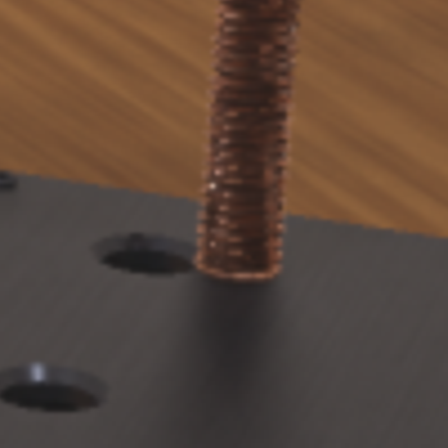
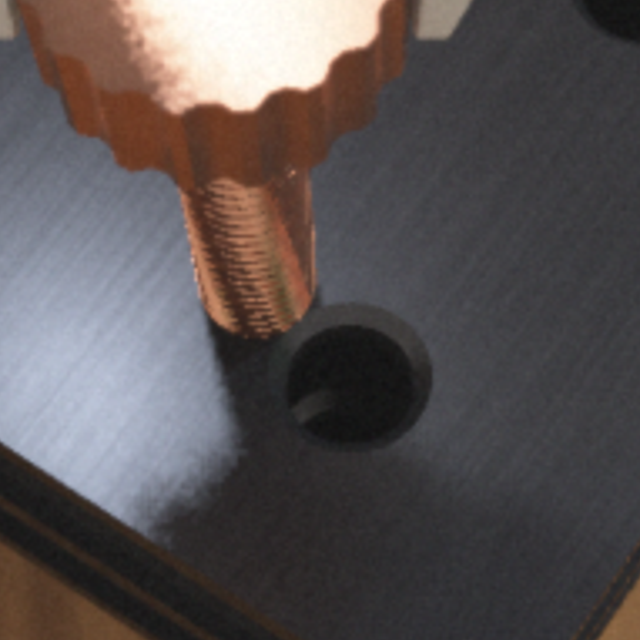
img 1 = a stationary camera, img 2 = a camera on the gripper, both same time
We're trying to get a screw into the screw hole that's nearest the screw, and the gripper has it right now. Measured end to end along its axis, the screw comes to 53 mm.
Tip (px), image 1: [237, 270]
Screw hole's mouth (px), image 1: [148, 254]
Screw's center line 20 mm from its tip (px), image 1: [251, 99]
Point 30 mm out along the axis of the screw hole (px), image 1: [169, 4]
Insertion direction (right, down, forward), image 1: [-0.09, 0.97, 0.22]
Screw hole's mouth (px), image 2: [350, 376]
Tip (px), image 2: [257, 284]
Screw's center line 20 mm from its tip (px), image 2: [243, 176]
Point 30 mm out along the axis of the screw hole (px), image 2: [359, 187]
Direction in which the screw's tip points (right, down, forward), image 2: [0.05, 0.18, 0.98]
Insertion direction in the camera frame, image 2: [0.02, 0.26, 0.97]
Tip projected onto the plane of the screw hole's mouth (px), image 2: [258, 287]
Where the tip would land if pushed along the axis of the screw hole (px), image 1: [237, 275]
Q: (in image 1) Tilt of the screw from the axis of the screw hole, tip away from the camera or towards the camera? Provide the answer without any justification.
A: Towards
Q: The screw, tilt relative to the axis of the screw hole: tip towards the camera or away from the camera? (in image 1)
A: Towards
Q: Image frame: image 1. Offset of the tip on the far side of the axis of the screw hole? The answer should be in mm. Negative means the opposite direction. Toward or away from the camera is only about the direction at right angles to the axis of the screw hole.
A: -4.5
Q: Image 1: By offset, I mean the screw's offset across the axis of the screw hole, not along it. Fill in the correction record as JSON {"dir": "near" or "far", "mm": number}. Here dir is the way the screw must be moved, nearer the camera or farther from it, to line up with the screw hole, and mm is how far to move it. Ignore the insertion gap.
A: {"dir": "far", "mm": 4.5}
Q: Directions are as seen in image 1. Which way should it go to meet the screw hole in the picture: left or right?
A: Left
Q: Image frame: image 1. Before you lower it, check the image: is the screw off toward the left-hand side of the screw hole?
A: No
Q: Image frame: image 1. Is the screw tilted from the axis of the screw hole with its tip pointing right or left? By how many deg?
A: 0°
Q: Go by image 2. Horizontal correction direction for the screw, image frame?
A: right
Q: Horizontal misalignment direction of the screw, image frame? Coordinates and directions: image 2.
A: left
